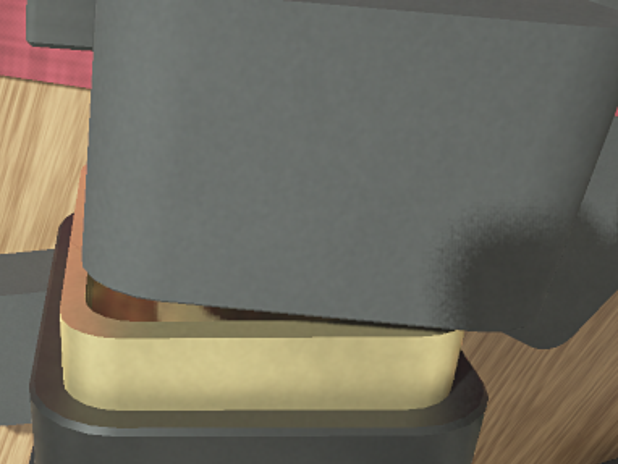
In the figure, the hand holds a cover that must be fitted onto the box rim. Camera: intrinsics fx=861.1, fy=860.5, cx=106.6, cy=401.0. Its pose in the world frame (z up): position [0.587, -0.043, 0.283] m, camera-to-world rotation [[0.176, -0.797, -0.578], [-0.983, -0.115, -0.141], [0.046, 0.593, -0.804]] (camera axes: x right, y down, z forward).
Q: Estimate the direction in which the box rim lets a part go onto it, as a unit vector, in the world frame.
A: [-0.98, -0.19, 0.06]
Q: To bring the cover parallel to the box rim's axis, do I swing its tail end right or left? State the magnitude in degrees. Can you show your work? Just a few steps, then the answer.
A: Leading end at (284, 204)
20 mm back along its center line: (316, 29)
If it were straight, that would be at (301, 28)
The difference has a component of 15.8 px right
At about 9.32 px/mm, that's 15.8 / 9.32 = 1.7 mm
Its tail end leans asin(1.7 / 20) = 5° that way, so its leading end points left
=> Left, 5°
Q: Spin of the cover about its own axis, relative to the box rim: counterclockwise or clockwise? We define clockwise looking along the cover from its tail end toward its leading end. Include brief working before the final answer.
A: Across its leading end, its midline runs from (99, 187) to (470, 221)
Matched to the box rim, that would run from (99, 191) to (467, 218)
So it's rolled about 3° clockwise
=> Clockwise
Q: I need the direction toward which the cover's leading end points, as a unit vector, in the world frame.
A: [-0.99, -0.10, 0.07]
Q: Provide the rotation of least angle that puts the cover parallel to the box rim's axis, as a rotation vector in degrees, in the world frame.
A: [0, 0, 5]
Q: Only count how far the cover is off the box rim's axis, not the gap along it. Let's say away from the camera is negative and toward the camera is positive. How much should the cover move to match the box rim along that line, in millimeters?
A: +1.6 mm
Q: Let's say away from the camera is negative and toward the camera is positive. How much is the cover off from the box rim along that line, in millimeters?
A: -1.6 mm
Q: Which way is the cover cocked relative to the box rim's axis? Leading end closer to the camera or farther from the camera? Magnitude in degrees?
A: Closer, 1°
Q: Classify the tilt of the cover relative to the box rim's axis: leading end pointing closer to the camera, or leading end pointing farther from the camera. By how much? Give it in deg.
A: Closer, 1°
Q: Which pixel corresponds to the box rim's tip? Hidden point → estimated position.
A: (237, 226)
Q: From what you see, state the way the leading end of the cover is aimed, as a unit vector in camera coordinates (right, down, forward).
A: [-0.07, 0.84, 0.54]
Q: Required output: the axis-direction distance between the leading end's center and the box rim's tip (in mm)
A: 2.4 mm
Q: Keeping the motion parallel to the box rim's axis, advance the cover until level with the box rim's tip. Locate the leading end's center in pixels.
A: (282, 223)
